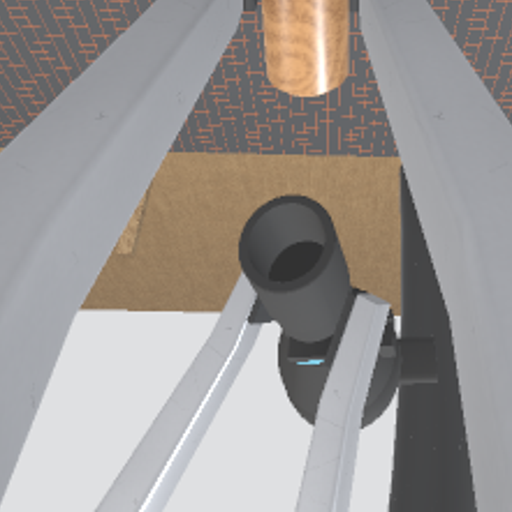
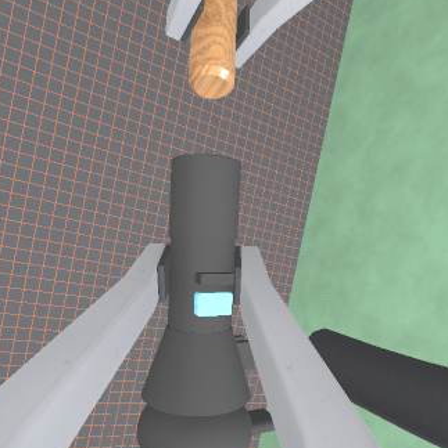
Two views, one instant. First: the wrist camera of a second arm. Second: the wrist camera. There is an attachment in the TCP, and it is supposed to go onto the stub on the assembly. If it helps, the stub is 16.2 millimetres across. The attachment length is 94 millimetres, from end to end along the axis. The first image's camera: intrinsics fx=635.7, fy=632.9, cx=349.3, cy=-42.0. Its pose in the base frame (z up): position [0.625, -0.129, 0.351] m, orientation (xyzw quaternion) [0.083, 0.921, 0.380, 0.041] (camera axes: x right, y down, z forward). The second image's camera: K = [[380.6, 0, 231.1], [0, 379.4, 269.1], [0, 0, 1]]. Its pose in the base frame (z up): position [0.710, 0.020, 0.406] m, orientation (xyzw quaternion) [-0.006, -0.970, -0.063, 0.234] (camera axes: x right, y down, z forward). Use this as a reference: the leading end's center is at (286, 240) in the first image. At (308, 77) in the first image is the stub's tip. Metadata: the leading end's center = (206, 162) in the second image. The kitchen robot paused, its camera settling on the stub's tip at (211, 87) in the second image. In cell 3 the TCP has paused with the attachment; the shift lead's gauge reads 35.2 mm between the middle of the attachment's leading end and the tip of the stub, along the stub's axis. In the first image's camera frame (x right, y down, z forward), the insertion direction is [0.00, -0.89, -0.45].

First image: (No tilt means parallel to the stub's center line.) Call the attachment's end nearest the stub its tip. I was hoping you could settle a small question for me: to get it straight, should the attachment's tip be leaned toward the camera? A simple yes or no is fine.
No
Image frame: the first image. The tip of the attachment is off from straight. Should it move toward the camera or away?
away
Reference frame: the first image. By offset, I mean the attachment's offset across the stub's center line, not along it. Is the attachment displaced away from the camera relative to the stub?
No
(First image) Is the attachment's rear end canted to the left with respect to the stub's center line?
no
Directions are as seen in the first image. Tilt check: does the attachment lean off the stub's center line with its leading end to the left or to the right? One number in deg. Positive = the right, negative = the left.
-9
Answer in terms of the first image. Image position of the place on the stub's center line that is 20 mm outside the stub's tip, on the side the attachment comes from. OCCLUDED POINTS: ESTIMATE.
(310, 152)
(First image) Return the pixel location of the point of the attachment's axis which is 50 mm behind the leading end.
(324, 322)
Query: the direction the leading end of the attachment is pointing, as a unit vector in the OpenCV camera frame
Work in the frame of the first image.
[-0.13, -0.73, -0.67]
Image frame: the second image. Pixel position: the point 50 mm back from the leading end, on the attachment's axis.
(199, 326)
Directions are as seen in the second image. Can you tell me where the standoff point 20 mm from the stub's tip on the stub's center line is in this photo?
(208, 138)
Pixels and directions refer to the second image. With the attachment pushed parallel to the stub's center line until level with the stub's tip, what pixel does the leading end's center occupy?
(211, 63)
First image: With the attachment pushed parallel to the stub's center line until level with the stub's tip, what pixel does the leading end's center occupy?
(277, 110)
